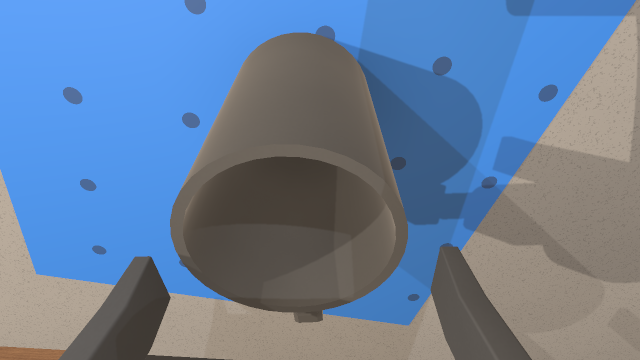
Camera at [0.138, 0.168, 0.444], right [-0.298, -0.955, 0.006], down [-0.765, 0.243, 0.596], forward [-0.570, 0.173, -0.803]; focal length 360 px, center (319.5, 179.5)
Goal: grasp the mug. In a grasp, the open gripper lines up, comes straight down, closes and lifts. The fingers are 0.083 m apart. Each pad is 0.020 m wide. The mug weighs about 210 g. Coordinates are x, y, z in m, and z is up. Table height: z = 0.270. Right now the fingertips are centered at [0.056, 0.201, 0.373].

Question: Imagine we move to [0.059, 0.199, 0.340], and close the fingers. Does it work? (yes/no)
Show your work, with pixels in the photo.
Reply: Open fingertips: [190, 201] and [413, 193]
Their height above the table: 0.070 m
Way in: clear.
The fingers overlap it by 0.030 m from their tips.
Width at the pads: 0.067 m
Once gripped, the pads press on it head-on.
Weight: about 210 g
Center of mass: [299, 159], 0.003 m horizontally from the middle of where it's gripped
The pads can hold that.
Answer: yes
